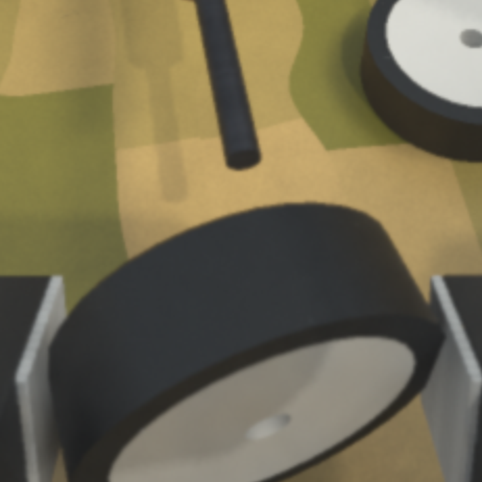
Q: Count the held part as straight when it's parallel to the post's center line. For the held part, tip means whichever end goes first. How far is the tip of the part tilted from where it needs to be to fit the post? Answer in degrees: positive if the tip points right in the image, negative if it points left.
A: -10°
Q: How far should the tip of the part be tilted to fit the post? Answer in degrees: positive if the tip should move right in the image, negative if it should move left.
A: +10°
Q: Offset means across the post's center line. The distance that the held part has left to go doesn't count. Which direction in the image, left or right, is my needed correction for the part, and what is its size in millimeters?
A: Right, 5.9 mm
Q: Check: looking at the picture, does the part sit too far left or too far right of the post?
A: Too far left
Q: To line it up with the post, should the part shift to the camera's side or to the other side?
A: the camera's side
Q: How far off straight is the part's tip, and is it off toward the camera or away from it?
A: 3°, away from the camera
